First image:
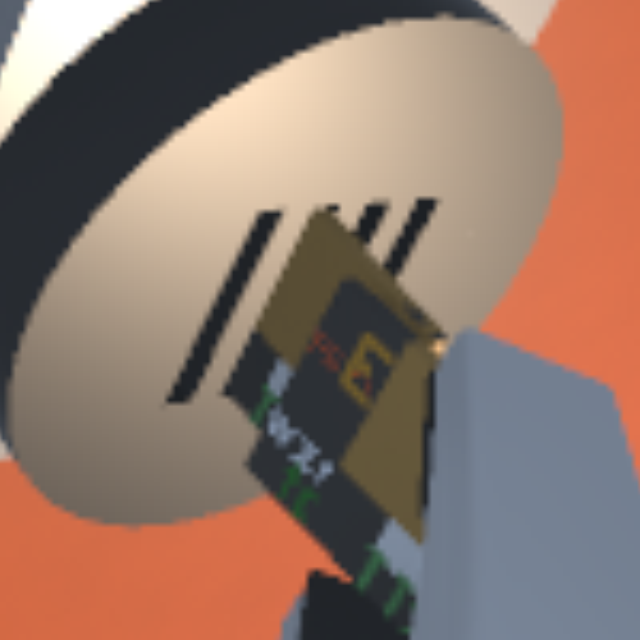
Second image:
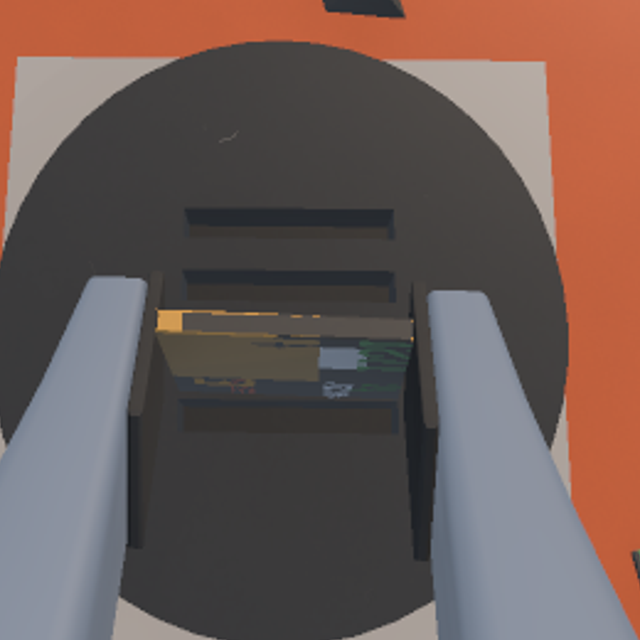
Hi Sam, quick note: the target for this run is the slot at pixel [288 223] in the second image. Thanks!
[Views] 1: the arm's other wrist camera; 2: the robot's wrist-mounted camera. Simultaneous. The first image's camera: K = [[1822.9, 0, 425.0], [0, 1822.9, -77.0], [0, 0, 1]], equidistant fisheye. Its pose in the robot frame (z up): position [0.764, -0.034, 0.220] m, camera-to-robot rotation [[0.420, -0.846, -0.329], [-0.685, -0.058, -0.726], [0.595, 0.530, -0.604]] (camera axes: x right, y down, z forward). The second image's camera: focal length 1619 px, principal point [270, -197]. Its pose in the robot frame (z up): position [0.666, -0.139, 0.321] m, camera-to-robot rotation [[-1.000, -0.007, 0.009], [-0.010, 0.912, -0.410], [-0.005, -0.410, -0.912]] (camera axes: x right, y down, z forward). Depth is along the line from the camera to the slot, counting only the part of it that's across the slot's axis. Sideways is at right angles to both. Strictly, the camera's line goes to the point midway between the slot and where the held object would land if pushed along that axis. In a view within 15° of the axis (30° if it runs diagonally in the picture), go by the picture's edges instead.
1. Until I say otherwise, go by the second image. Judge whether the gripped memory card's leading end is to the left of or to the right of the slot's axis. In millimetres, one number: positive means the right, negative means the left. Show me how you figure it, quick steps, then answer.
Leading end at [288, 385], slot at [288, 223]
Gap along the axis ≈ 9.8 mm
Pushed straight in, it lands at [288, 392]
Its miss has a component of 1.3 px to the left
Scale that way ≈ 8.46 px/mm
Offset = 1.3 / 8.46 = 0.2 mm
So: -0.2
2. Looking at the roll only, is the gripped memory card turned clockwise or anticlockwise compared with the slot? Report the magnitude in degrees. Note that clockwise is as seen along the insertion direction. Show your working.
Across its leading end, its midline runs from [180, 381] to [397, 389]
Matched to the slot, that would run from [180, 384] to [397, 386]
So it's rolled about 2° clockwise
So: 2 degrees clockwise
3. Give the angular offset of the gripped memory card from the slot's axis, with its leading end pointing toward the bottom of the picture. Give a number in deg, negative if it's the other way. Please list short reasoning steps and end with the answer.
Leading end at [288, 385]
30 mm back along its center line: [284, 329]
If it were straight, that would be at [290, 359]
The difference has a component of 29.7 px toward the top of the picture
At about 11.19 px/mm, that's 29.7 / 11.19 = 2.7 mm
Its tail end leans asin(2.7 / 30) = 5° that way, so its leading end points toward the bottom of the picture
So: 5
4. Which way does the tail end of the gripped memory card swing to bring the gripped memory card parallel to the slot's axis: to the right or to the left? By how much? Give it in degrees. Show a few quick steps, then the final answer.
Leading end at [288, 385]
30 mm back along its center line: [284, 329]
If it were straight, that would be at [290, 359]
The difference has a component of 5.6 px to the left
At about 10.67 px/mm, that's 5.6 / 10.67 = 0.5 mm
Its tail end leans asin(0.5 / 30) = 1° that way, so its leading end points to the right
So: 1 degree right
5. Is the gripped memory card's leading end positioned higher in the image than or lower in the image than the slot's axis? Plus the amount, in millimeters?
19.2 mm lower
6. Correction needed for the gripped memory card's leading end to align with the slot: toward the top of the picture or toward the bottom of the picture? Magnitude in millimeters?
19.2 mm up
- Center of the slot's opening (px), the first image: [379, 292]
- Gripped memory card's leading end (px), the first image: [297, 373]
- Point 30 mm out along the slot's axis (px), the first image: [556, 483]
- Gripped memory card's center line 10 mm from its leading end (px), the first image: [364, 441]
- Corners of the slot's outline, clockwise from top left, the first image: [417, 199], [440, 197], [343, 377], [319, 381]
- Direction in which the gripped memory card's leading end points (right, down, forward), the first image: [-0.66, -0.52, 0.54]
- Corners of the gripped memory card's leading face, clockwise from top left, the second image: [180, 371], [397, 379], [397, 399], [179, 391]
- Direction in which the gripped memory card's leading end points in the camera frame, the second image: [0.02, 0.49, 0.87]
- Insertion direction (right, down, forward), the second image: [0.01, 0.41, 0.91]
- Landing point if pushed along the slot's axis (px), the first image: [242, 308]
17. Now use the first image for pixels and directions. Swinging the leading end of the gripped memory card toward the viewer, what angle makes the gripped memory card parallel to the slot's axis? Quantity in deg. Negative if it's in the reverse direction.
-3
